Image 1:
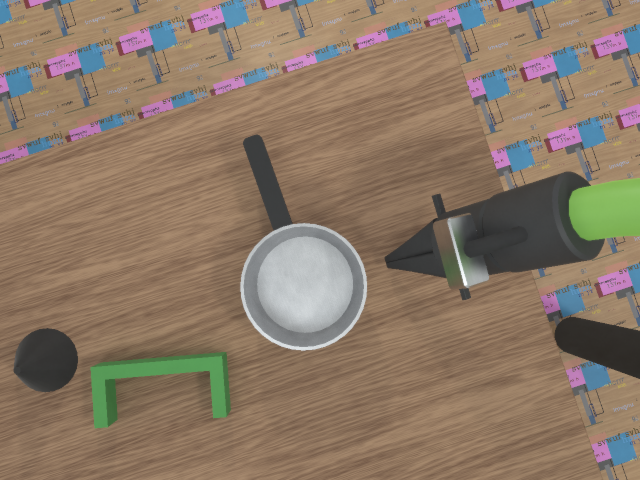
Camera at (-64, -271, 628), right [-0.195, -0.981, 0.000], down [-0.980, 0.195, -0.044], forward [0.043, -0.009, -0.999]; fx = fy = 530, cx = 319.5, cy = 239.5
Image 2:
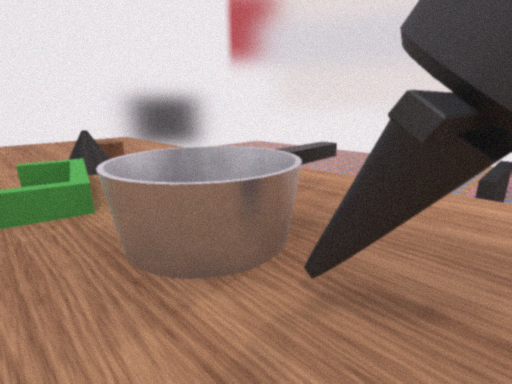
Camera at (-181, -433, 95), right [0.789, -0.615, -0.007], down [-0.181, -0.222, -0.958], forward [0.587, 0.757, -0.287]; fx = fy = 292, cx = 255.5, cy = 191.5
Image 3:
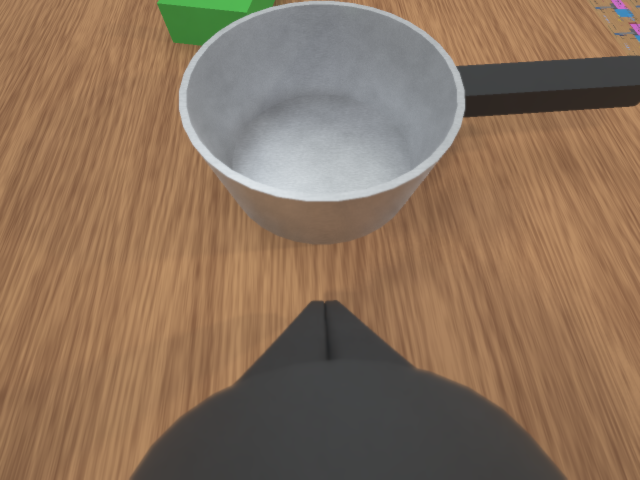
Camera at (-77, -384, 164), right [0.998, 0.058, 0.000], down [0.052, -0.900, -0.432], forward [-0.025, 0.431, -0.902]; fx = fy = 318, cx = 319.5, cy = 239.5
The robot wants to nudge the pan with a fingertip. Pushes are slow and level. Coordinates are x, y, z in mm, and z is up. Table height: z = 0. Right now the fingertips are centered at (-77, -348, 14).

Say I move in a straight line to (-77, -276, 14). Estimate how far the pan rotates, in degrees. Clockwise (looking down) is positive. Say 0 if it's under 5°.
0

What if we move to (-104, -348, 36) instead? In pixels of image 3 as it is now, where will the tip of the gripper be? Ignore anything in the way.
(261, 290)

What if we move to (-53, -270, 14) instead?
(374, 175)

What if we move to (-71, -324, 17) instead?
(340, 258)

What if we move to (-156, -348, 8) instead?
(166, 300)

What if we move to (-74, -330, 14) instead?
(332, 273)
